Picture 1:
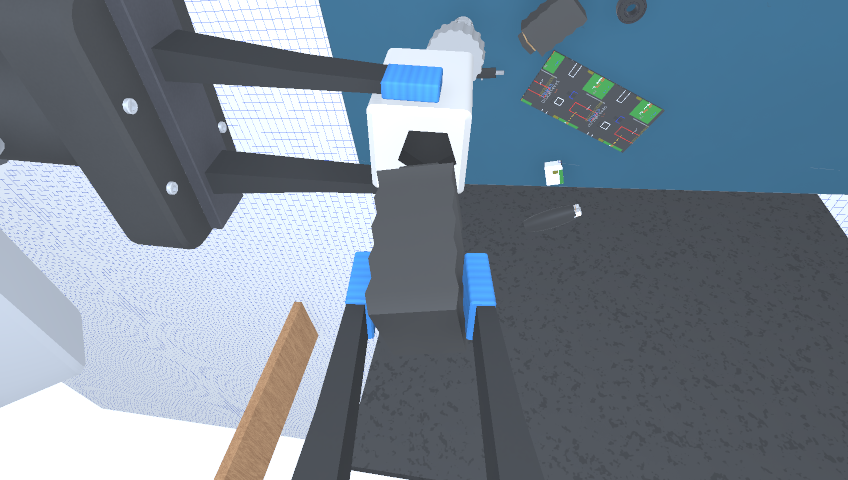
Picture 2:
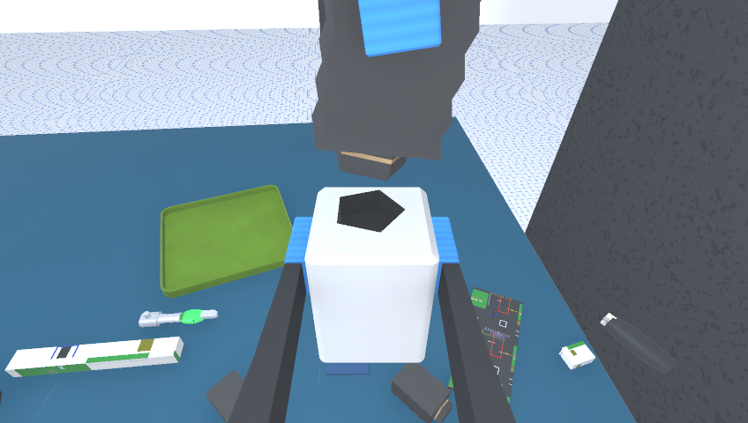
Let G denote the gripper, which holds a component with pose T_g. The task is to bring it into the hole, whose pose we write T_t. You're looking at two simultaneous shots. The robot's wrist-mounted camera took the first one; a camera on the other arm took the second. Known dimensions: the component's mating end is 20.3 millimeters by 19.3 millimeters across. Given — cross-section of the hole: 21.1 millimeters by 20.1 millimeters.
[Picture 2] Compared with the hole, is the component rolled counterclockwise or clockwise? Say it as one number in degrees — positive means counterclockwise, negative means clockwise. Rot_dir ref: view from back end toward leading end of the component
10

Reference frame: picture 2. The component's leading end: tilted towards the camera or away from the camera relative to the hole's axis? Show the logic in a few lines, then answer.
Leading end at (367, 163)
20 mm back along its center line: (381, 90)
If it were straight, that would be at (367, 91)
The difference has a component of 2.5 px away from the camera
At about 1.45 px/mm, that's 2.5 / 1.45 = 1.7 mm
Its back end leans asin(1.7 / 20) = 5° that way, so its leading end points towards the camera
=> towards

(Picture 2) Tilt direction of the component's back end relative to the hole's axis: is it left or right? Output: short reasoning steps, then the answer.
Leading end at (367, 163)
20 mm back along its center line: (381, 90)
If it were straight, that would be at (367, 91)
The difference has a component of 14.3 px right
At about 4.1 px/mm, that's 14.3 / 4.1 = 3.5 mm
Its back end leans asin(3.5 / 20) = 10° that way, so its leading end points left
=> right
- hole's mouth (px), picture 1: (427, 154)
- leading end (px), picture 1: (423, 182)
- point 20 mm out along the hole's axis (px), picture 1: (421, 190)
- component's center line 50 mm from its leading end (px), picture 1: (421, 326)
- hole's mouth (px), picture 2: (368, 209)
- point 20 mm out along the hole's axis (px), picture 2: (367, 149)
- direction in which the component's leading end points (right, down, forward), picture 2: [-0.17, 0.83, 0.53]
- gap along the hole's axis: 15.9 mm
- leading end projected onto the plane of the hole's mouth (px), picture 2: (368, 209)
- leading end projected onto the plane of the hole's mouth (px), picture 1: (427, 153)

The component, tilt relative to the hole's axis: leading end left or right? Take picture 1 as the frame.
left
